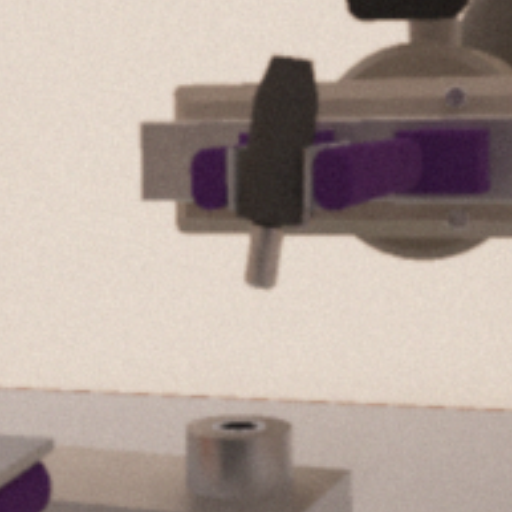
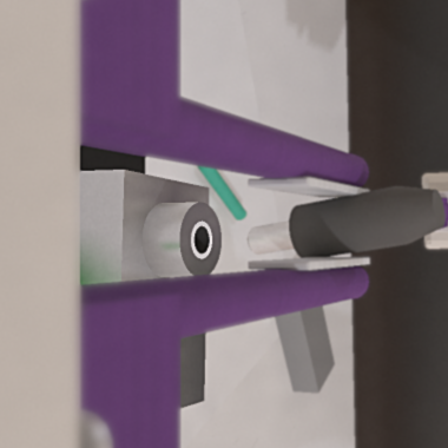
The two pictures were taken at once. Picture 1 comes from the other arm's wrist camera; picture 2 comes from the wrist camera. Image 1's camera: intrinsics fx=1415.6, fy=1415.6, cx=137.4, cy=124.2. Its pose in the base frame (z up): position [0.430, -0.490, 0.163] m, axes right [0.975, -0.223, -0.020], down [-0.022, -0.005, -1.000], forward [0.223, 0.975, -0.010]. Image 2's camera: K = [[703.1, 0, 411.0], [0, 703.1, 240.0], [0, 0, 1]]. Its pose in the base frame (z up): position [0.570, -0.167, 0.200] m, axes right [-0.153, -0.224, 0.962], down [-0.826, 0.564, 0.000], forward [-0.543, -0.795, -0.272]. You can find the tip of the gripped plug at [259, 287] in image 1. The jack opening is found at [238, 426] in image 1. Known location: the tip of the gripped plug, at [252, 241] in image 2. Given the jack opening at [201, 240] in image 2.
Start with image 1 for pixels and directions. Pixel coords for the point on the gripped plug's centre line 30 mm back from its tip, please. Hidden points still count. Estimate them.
[285, 106]
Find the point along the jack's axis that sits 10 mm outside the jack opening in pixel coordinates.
[237, 361]
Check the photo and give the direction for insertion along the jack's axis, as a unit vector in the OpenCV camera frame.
[0.02, 1.00, 0.01]
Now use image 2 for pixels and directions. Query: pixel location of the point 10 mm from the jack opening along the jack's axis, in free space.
[242, 239]
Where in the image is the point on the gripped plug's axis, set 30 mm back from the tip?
[396, 216]
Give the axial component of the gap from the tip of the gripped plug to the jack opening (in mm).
19.8 mm
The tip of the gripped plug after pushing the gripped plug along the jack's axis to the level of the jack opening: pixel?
[164, 241]
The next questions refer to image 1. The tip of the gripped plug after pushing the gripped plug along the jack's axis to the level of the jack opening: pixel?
[261, 408]
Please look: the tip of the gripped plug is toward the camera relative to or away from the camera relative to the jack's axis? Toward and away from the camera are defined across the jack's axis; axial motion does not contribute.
Away
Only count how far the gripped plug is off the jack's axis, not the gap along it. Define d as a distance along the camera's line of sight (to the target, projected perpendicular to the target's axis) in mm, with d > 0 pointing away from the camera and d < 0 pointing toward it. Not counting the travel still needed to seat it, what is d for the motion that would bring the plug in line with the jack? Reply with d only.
-13.1
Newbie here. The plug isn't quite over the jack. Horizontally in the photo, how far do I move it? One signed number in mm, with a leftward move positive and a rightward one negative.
+3.7 mm
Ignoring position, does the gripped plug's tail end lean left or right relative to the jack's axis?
Right
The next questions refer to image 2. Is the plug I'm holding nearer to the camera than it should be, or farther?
It's nearer than it should be.
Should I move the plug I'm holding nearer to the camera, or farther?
I should move it farther.
